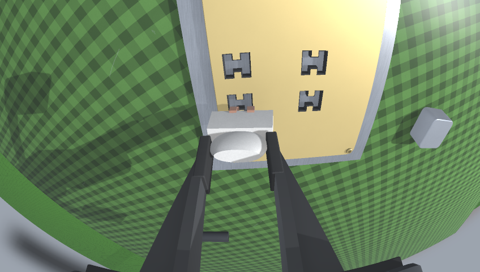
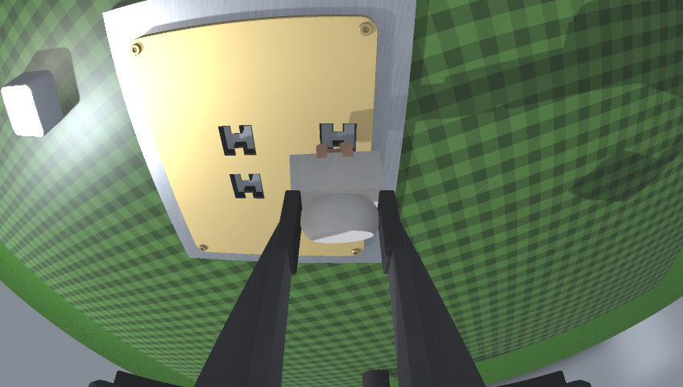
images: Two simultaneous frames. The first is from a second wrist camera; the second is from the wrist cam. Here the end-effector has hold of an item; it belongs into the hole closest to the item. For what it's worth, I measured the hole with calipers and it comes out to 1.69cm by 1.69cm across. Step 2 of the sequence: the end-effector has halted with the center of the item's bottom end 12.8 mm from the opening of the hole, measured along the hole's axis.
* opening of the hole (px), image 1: [240, 104]
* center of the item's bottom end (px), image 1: [243, 114]
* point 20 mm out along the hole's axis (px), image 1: [240, 121]
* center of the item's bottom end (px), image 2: [333, 152]
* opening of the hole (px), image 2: [338, 139]
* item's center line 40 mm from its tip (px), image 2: [340, 221]
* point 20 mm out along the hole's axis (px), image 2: [337, 161]
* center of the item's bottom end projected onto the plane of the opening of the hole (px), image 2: [334, 139]
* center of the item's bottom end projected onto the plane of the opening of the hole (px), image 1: [243, 104]

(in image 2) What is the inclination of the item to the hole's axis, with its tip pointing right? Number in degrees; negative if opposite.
-5

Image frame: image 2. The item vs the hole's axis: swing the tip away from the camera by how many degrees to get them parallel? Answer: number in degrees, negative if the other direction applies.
9

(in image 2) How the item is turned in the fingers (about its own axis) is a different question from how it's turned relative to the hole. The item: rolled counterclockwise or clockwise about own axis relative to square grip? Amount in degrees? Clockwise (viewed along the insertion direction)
0 degrees

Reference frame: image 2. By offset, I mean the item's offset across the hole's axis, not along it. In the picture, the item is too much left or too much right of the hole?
Too much left

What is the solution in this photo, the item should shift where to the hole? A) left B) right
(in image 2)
B
